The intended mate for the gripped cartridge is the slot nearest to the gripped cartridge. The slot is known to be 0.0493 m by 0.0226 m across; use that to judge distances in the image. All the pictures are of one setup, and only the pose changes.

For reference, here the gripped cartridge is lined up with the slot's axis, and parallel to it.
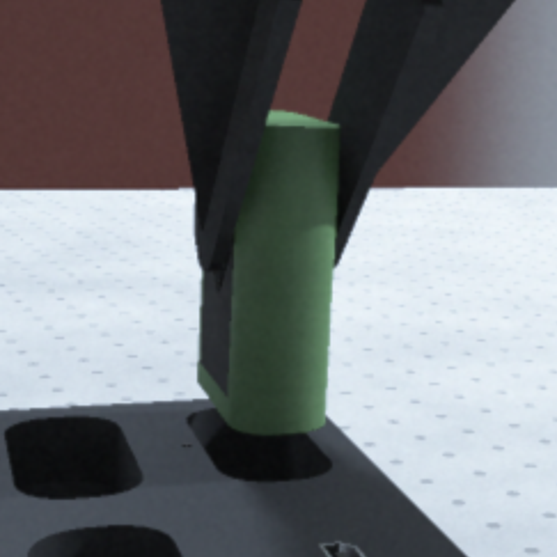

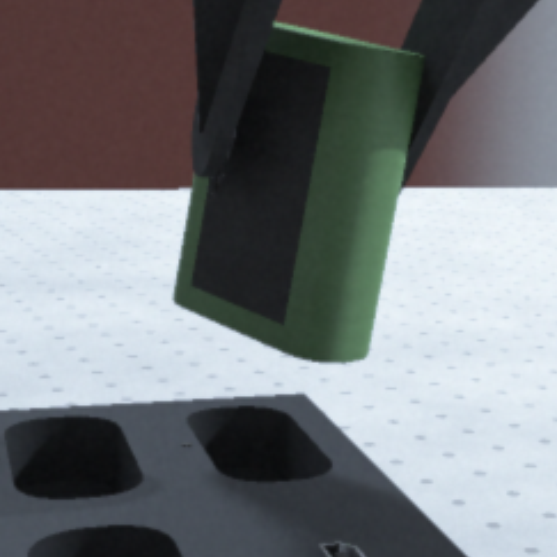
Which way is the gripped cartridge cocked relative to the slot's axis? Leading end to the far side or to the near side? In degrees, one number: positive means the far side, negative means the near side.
2

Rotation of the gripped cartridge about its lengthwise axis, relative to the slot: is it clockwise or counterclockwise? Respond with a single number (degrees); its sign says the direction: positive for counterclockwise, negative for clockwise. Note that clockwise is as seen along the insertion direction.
29

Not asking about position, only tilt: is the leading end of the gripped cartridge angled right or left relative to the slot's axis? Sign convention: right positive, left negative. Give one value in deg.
-7

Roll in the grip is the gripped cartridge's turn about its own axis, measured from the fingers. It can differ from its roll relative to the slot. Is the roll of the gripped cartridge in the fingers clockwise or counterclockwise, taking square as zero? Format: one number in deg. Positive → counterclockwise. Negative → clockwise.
29
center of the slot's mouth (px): [256, 440]
